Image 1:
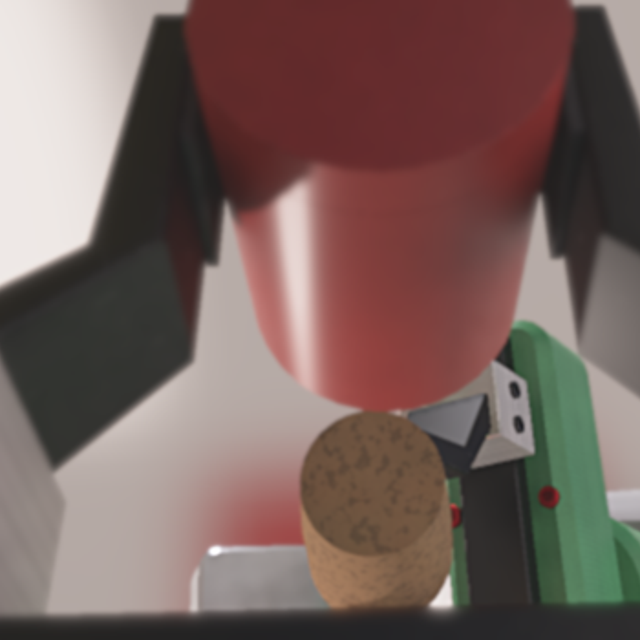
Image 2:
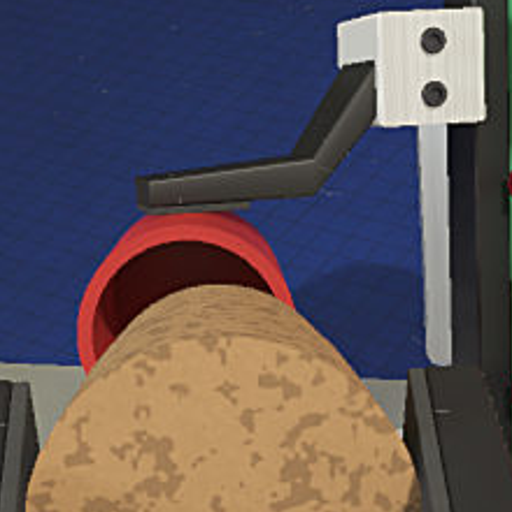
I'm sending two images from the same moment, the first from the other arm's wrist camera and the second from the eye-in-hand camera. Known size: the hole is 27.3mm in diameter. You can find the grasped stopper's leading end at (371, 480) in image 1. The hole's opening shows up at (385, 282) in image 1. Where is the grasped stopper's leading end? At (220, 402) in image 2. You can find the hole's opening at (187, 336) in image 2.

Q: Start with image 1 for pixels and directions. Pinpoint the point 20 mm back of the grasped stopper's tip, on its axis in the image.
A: (376, 514)
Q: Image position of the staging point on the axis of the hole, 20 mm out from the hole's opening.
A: (386, 347)
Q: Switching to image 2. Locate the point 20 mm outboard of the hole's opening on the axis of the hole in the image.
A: (184, 359)
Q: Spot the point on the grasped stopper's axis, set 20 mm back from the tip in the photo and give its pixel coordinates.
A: (221, 451)
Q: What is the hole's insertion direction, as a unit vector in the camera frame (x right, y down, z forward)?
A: [-0.02, -0.24, 0.97]
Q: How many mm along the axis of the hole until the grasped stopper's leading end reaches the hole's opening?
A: 64.0 mm
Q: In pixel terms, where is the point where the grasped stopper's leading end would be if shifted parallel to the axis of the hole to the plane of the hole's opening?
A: (219, 314)
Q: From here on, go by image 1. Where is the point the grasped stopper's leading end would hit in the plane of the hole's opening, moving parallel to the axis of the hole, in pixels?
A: (361, 319)
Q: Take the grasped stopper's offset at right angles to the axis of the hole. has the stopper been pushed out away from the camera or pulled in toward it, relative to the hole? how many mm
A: pulled in toward the camera, 4.6 mm
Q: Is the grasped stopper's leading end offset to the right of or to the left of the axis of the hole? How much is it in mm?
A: 2.9 mm left
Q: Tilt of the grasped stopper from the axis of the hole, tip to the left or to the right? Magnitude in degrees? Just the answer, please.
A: 1° left
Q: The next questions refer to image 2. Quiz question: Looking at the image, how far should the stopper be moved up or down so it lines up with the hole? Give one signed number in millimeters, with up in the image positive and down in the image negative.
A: -3.1 mm
